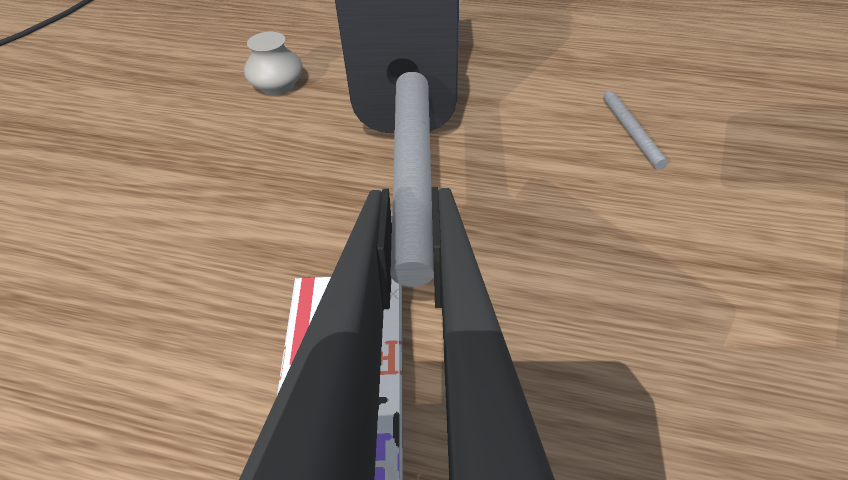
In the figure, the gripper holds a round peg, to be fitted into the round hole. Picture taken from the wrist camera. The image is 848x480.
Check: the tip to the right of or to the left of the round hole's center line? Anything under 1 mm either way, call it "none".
Right
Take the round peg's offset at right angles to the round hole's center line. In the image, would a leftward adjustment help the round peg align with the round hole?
Yes
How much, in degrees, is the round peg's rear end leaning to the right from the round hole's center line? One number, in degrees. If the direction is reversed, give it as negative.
+1
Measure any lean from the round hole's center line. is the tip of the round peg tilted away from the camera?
no
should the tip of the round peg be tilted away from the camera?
yes
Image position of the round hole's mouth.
(403, 73)
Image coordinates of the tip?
(412, 85)
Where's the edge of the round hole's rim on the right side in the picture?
(419, 74)
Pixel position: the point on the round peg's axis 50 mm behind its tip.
(412, 202)
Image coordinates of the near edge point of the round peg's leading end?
(412, 71)
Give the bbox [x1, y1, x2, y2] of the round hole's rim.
[386, 58, 419, 87]
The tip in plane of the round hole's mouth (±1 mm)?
No
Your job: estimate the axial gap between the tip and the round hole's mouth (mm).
6.1 mm
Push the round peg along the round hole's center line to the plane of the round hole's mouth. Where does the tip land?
(412, 74)
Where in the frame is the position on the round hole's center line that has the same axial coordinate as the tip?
(402, 84)
